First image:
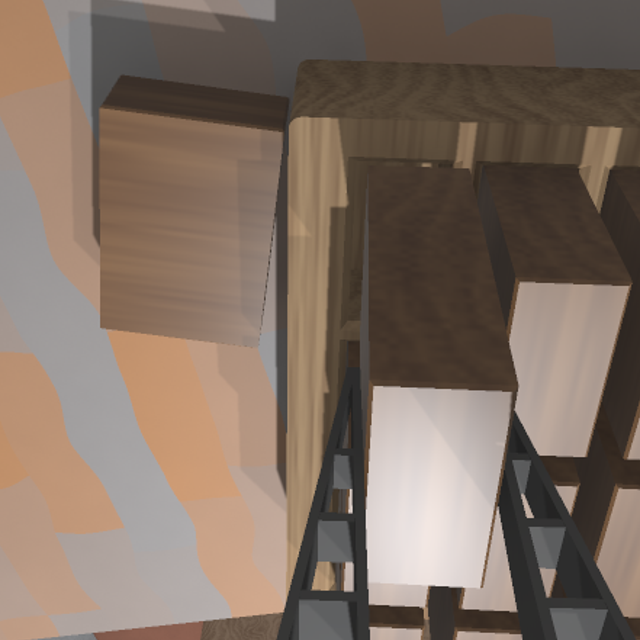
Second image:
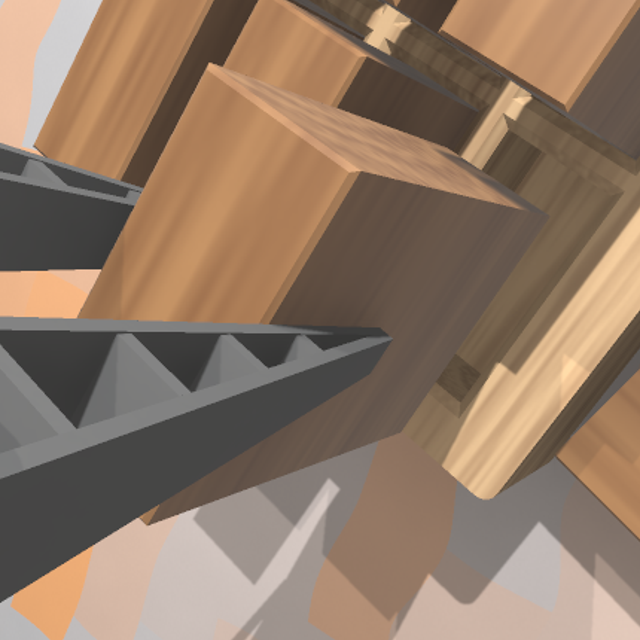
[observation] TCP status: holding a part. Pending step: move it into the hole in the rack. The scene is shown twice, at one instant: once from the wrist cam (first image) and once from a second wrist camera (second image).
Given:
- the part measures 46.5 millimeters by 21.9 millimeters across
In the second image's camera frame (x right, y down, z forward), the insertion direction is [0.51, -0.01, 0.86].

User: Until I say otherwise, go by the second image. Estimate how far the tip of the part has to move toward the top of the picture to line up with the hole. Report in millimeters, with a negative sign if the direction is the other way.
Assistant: 5
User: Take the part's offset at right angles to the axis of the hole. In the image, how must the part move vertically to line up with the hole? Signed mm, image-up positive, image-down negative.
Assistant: +5 mm
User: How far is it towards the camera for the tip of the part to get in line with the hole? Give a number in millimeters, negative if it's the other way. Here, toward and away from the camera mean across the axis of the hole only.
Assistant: 6
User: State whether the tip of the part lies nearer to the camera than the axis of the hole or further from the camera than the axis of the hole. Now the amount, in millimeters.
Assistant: 6 mm further
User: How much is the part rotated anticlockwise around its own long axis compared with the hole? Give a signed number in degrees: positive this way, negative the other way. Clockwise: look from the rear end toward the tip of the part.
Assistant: 1
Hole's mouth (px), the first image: (397, 251)
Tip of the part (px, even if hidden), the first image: (411, 255)
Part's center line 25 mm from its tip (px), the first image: (416, 320)
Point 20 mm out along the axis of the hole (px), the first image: (401, 298)
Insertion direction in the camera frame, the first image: [0.04, -0.52, 0.85]
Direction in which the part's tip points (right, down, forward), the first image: [0.06, -0.52, 0.85]
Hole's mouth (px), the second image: (480, 268)
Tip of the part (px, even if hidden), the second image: (425, 292)
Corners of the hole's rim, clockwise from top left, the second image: (505, 127), (608, 194), (456, 403), (369, 331)
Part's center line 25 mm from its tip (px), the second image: (362, 294)
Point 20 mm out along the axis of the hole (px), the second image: (440, 265)
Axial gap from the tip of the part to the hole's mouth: 13 mm
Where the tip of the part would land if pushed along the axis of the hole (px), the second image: (451, 292)
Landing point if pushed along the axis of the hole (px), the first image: (407, 227)
